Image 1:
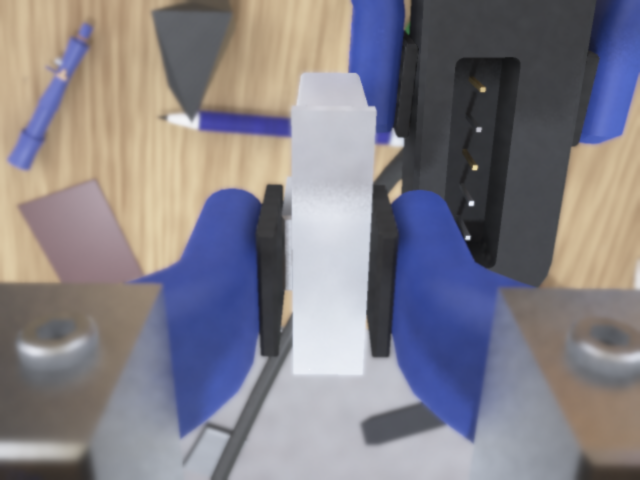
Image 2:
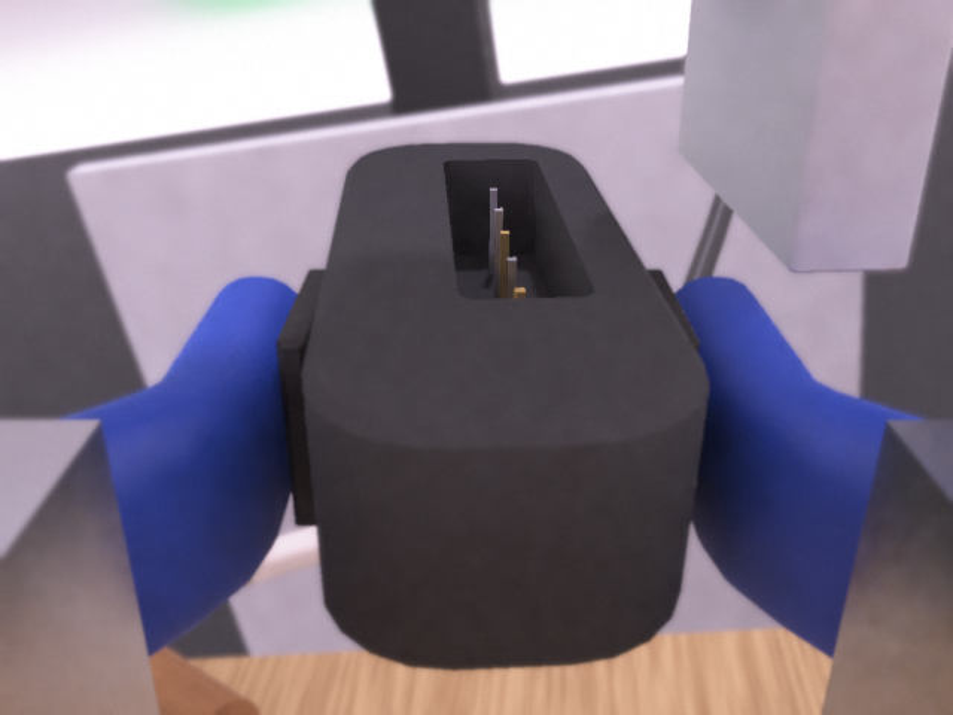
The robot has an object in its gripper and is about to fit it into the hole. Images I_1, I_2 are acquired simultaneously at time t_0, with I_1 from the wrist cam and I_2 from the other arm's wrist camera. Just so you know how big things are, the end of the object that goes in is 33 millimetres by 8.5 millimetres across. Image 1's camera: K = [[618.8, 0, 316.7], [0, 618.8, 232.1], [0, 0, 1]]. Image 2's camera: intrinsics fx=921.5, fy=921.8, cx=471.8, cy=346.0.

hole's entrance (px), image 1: [477, 170]
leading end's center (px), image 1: [328, 180]
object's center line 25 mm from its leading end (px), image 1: [330, 255]
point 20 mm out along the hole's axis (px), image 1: [511, 223]
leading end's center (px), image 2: [770, 200]
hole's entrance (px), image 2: [505, 215]
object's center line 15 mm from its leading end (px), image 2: [795, 14]
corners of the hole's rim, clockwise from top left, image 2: [442, 160], [536, 159], [597, 296], [458, 299]
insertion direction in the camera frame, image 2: [0.00, 0.89, 0.45]
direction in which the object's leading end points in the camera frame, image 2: [0.01, 0.90, 0.45]
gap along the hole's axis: 0 mm
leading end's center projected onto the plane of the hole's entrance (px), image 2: [770, 204]
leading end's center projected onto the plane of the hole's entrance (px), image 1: [328, 180]

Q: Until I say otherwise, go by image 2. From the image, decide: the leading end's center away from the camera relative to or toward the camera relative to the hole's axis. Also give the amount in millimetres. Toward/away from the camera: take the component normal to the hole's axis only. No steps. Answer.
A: away, 7 mm

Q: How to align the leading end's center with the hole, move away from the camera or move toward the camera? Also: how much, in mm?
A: toward, 7 mm

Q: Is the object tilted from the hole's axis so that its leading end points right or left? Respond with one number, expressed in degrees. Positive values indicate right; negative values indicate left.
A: 1

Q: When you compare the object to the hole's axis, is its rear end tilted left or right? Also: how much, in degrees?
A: left, 1°

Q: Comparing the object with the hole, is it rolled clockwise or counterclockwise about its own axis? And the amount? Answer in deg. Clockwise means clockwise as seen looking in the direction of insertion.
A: clockwise, 1°

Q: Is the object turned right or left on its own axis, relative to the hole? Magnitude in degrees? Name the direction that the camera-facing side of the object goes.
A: left, 1°

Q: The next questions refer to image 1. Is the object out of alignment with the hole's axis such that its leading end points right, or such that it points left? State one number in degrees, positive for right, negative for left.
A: -1

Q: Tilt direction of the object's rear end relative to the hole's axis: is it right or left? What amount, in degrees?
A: right, 1°
